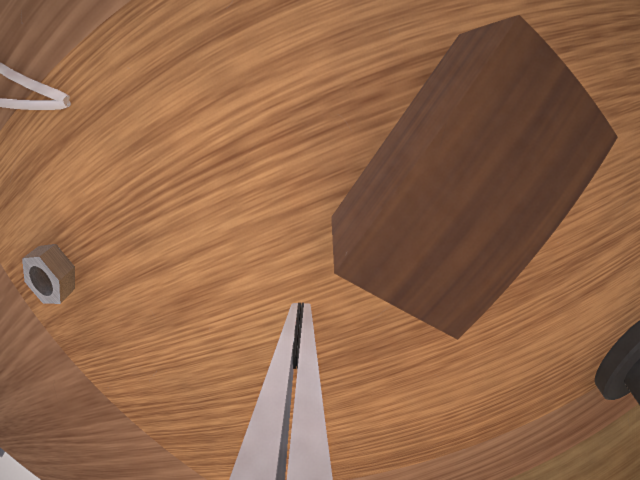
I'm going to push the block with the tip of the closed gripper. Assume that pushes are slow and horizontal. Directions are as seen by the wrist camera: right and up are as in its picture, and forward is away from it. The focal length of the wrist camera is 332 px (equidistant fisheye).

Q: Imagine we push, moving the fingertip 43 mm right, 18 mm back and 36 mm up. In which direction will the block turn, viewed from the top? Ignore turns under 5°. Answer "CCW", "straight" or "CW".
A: straight

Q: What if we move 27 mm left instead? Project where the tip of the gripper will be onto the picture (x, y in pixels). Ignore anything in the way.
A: [246, 307]
